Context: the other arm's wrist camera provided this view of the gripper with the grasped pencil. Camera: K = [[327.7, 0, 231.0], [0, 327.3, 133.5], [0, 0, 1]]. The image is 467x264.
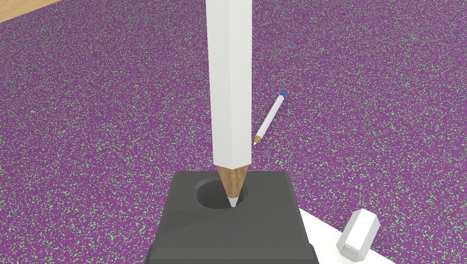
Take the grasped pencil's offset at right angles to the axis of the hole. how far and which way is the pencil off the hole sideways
3.3 mm right
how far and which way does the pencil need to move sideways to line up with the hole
3.3 mm left
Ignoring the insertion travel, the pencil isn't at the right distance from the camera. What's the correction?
Move it farther from the camera.
